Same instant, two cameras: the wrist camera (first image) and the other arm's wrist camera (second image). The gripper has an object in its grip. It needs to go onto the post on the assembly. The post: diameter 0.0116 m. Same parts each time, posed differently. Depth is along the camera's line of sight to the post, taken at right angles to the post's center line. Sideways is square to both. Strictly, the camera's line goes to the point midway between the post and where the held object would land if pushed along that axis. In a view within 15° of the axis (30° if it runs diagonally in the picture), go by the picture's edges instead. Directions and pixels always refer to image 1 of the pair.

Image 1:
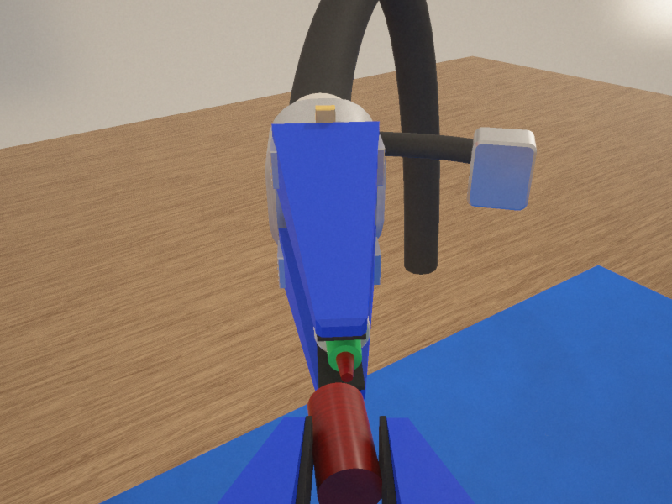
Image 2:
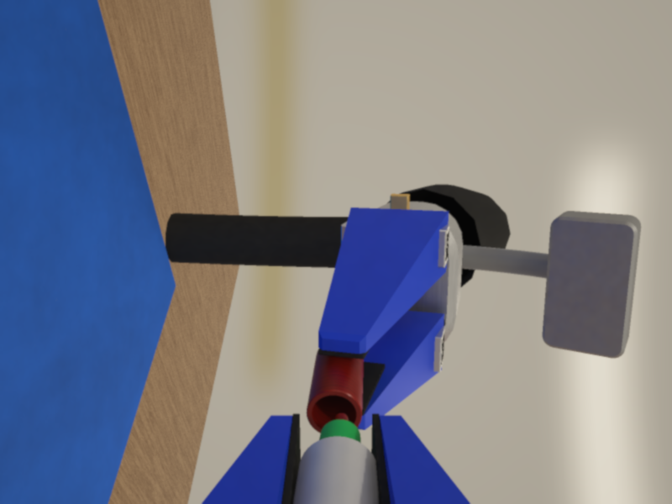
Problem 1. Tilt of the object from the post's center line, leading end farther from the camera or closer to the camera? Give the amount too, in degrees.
farther, 1°
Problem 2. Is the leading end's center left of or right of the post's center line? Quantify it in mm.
left, 4 mm

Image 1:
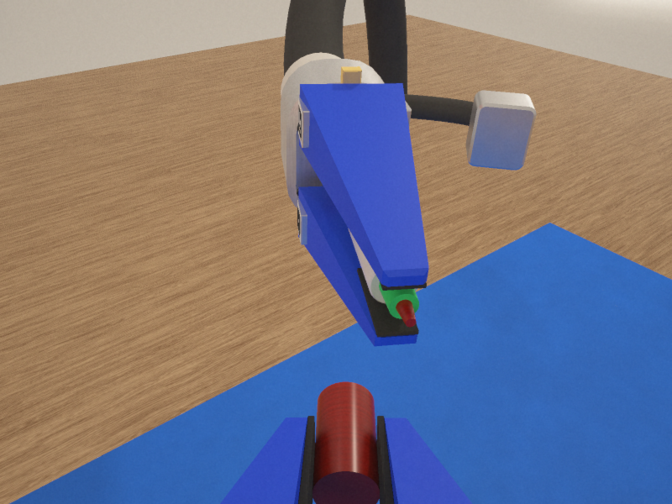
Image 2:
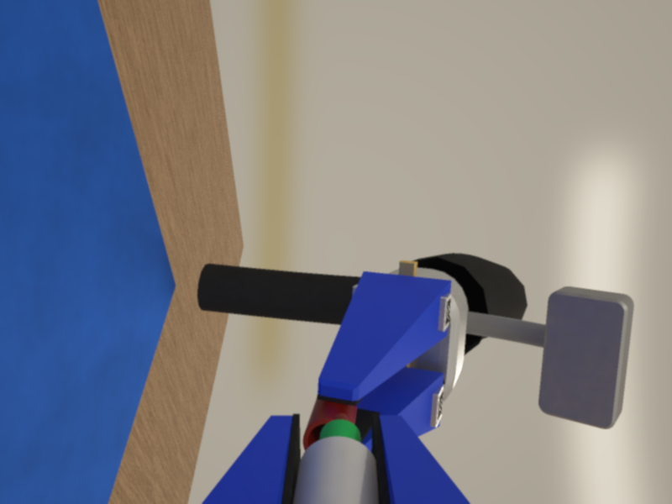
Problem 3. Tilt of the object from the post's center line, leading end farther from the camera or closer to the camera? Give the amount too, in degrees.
farther, 6°
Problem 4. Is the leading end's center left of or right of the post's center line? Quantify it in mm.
left, 26 mm

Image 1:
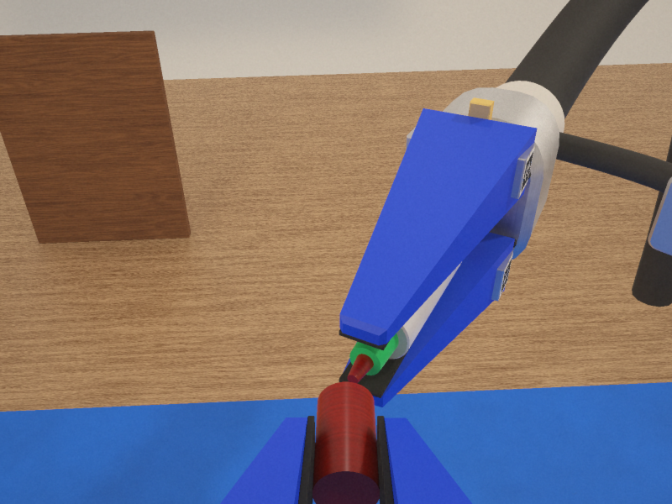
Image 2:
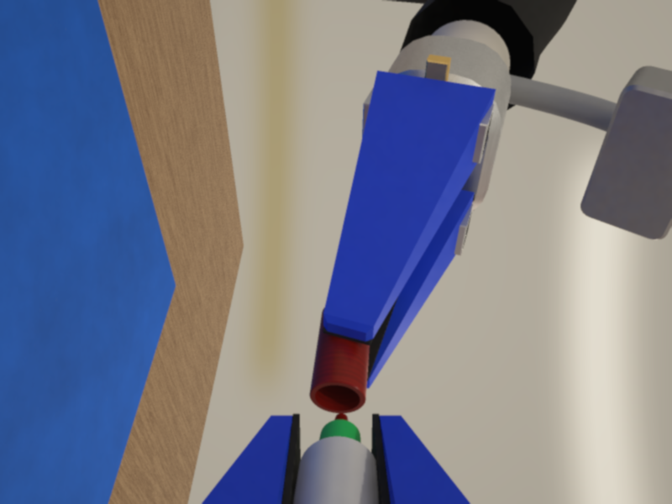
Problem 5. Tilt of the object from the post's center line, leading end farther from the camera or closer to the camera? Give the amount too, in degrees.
farther, 14°
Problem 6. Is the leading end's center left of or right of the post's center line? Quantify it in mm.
right, 2 mm

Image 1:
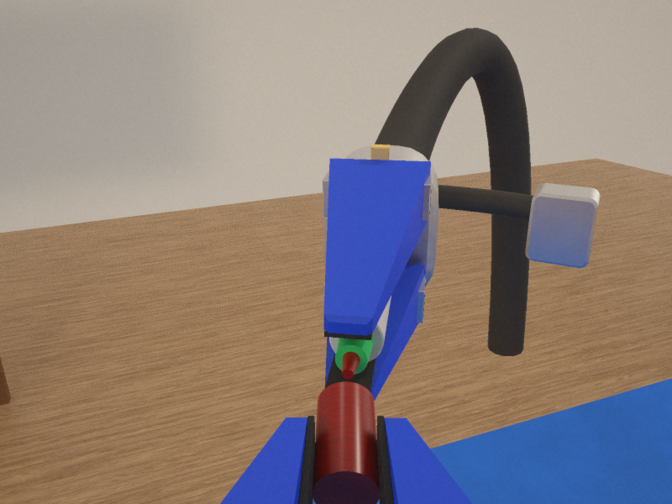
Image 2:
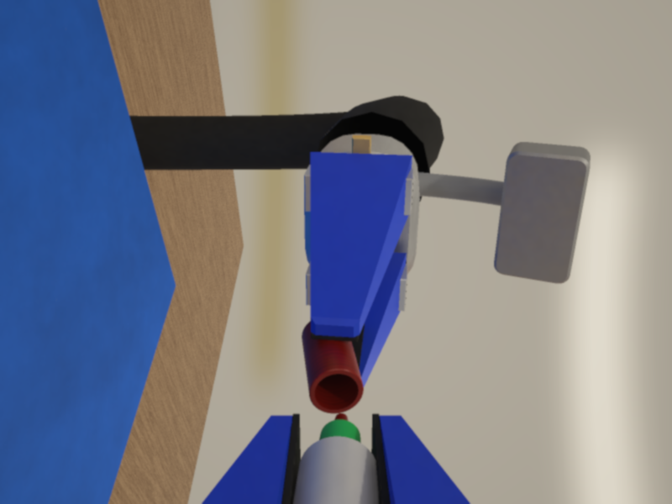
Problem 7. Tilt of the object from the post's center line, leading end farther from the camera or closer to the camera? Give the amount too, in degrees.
closer, 8°
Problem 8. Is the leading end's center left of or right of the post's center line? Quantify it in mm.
right, 1 mm
